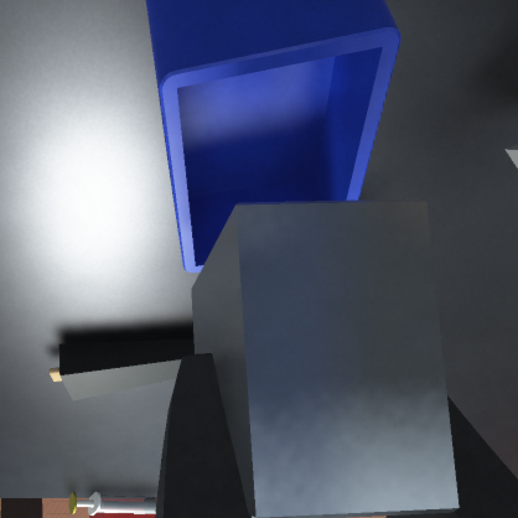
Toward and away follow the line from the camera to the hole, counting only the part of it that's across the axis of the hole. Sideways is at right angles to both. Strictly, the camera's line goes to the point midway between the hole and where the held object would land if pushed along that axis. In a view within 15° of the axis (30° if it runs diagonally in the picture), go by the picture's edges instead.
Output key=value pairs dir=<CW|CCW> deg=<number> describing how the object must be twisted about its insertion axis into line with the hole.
dir=CCW deg=11
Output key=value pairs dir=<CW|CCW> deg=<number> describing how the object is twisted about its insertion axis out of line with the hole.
dir=CW deg=11
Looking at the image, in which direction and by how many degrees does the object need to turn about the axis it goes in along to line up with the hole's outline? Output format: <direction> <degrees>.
counterclockwise 11
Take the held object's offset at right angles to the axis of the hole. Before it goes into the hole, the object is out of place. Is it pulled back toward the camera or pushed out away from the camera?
Pushed out
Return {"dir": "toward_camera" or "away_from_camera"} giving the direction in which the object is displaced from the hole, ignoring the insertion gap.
{"dir": "away_from_camera"}
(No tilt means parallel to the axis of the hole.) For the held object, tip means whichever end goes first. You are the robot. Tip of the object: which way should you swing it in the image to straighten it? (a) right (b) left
b
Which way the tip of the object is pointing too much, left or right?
It points too much to the right.
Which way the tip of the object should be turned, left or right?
It should be turned to the left.
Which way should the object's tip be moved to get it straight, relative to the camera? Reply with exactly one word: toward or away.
away
